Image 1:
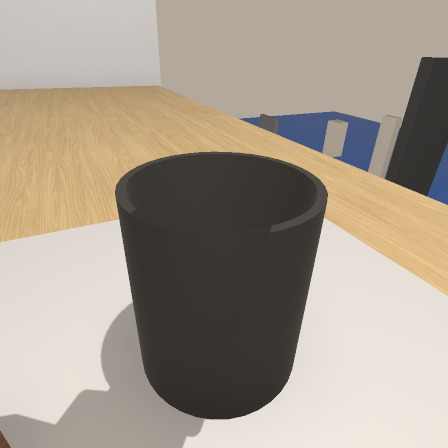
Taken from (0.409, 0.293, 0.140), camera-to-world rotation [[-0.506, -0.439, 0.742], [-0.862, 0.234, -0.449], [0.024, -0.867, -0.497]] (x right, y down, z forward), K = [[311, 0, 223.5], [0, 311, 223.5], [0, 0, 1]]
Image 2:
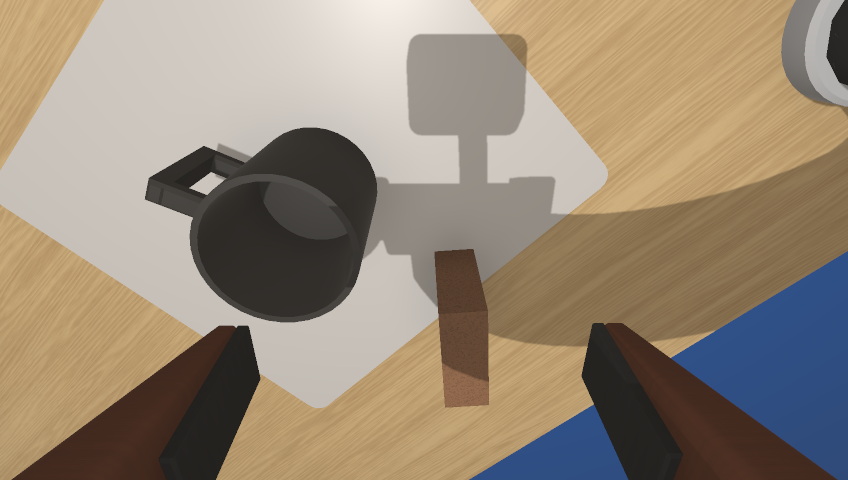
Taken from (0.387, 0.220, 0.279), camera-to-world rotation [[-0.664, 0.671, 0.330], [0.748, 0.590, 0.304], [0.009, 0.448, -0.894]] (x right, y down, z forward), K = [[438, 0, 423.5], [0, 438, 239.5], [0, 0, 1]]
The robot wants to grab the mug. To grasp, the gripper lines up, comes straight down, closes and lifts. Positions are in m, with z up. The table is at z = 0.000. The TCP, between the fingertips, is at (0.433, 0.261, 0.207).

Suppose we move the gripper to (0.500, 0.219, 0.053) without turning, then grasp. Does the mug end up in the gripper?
No

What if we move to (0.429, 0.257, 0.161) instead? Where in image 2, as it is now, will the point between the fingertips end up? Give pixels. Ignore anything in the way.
(418, 231)

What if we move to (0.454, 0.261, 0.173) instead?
(375, 313)
